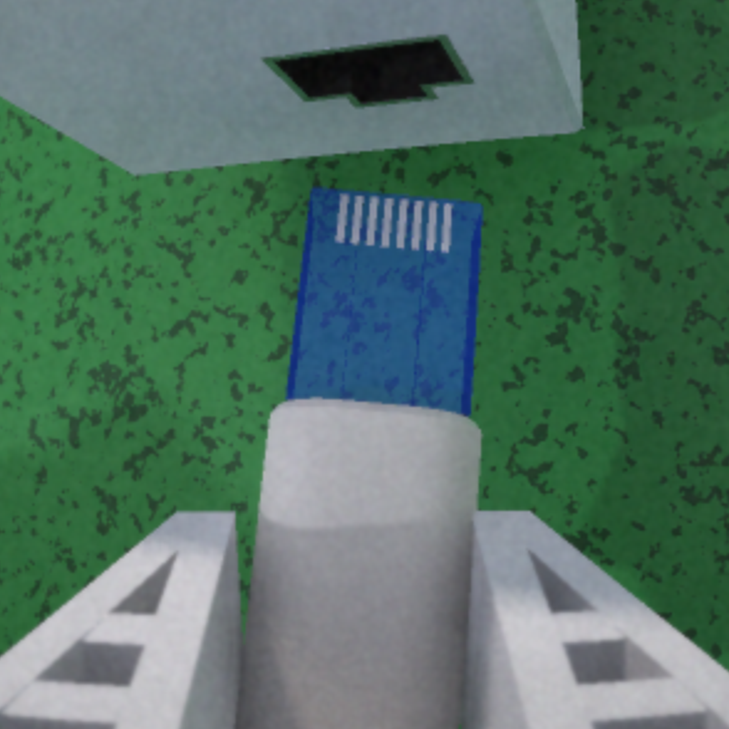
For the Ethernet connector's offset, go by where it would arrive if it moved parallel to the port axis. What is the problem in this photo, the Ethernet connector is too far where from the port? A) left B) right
B
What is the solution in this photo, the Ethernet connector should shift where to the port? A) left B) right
A
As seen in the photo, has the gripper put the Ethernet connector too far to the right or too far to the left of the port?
It has put it too far to the right.
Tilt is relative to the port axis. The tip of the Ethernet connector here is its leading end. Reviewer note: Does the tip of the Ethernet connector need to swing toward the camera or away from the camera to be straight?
The tip needs to swing 8° toward the camera.
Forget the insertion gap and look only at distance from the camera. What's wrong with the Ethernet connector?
Too far from the camera.
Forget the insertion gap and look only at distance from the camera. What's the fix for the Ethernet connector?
Move it toward the camera.
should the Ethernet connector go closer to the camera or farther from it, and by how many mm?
closer to the camera, 2.9 mm
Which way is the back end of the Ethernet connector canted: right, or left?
It's canted left.
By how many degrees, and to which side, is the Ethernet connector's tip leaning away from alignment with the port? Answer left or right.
4 degrees, right
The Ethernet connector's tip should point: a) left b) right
a
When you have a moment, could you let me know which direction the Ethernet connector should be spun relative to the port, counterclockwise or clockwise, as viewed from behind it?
Counterclockwise
